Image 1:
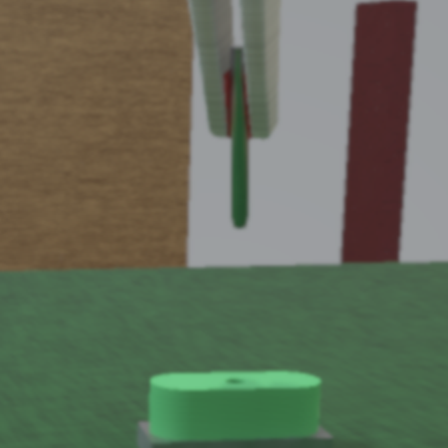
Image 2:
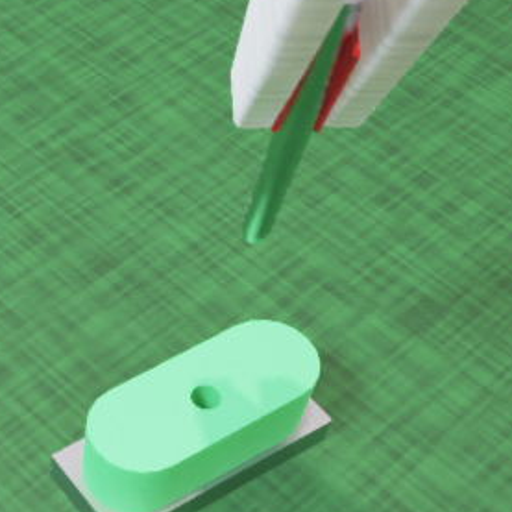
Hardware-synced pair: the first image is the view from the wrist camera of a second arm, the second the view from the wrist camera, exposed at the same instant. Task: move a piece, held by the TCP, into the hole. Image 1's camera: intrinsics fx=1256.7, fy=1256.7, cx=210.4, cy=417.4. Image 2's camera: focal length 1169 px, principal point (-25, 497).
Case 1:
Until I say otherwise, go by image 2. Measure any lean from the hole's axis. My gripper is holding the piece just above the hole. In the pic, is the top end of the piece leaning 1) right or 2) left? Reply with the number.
1

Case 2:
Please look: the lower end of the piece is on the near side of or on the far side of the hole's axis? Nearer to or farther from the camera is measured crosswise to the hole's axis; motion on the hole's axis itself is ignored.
near side

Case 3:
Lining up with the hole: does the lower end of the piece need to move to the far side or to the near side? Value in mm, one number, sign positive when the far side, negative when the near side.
1.3

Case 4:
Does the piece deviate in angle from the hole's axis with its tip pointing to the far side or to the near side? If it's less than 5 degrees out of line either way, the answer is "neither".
far side

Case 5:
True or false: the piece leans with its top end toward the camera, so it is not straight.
True

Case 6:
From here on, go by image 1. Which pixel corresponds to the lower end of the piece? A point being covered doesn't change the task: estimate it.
(239, 227)

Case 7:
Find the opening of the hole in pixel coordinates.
(235, 381)

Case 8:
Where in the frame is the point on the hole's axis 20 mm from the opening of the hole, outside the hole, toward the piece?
(238, 304)

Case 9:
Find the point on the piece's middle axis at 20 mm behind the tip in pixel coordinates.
(239, 147)

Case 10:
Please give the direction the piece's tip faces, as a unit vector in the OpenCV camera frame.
[0.01, 0.92, 0.40]

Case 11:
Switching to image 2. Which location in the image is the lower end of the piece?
(253, 234)

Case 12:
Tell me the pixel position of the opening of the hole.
(205, 397)

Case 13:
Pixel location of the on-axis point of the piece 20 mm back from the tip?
(289, 138)

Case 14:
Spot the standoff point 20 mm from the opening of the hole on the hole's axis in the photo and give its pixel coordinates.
(226, 320)

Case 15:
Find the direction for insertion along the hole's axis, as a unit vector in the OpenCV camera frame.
[0.00, 0.53, 0.85]

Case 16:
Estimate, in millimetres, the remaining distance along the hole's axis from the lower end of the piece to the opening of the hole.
39.9 mm

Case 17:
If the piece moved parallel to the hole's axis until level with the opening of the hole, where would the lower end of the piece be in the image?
(207, 403)

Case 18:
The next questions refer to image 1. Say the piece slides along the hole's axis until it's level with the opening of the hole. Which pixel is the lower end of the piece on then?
(233, 382)
